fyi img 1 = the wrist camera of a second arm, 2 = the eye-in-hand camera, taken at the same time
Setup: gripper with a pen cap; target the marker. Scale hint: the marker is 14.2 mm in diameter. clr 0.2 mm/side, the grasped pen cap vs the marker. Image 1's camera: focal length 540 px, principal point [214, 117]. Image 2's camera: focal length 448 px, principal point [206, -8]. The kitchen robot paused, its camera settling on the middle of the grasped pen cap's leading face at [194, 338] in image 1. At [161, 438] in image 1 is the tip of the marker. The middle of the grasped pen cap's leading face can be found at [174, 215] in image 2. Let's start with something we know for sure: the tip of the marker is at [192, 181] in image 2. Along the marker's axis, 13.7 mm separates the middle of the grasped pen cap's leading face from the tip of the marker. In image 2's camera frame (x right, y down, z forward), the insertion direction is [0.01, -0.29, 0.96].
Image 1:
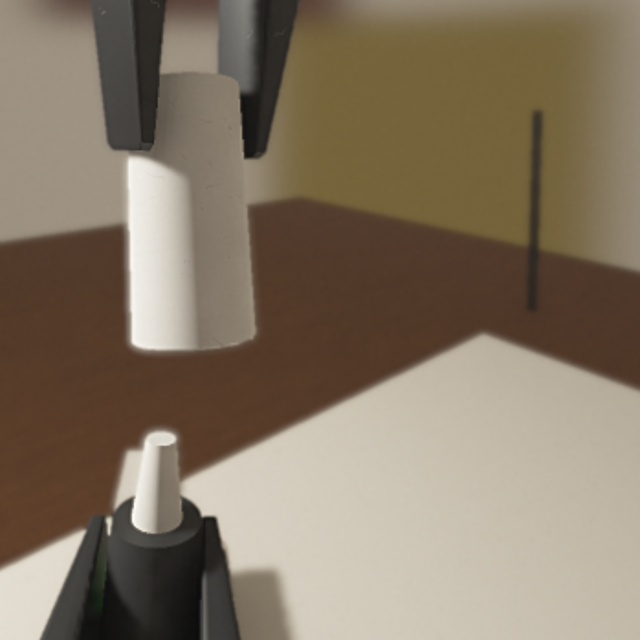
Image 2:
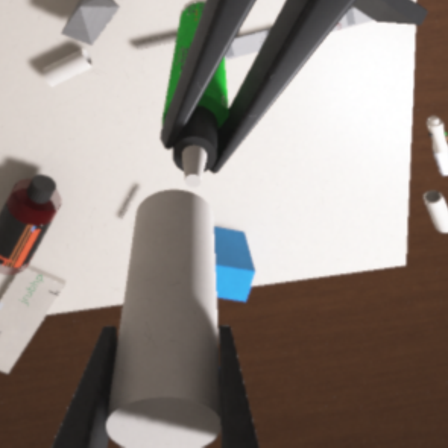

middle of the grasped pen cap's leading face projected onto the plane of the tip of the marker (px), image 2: [178, 175]
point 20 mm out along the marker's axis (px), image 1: [168, 294]
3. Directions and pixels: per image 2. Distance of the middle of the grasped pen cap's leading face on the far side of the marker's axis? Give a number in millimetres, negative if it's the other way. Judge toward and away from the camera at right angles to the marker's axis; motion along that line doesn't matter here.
-1
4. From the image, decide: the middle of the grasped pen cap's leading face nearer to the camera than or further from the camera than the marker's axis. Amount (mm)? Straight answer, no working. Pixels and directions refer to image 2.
nearer, 1 mm
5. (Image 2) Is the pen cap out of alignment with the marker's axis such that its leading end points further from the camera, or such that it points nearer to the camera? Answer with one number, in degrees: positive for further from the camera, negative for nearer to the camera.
-8
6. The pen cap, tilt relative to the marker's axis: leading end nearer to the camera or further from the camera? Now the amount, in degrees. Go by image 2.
nearer, 8°
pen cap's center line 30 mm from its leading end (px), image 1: [185, 138]
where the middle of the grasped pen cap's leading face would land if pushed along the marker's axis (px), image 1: [190, 437]
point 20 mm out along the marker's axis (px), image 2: [189, 243]
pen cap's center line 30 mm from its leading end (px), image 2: [167, 366]
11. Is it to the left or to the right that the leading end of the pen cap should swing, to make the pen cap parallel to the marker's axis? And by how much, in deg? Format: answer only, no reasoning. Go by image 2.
right, 2°
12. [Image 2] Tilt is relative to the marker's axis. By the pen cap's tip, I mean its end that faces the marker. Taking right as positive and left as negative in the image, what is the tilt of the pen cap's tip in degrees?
-2°
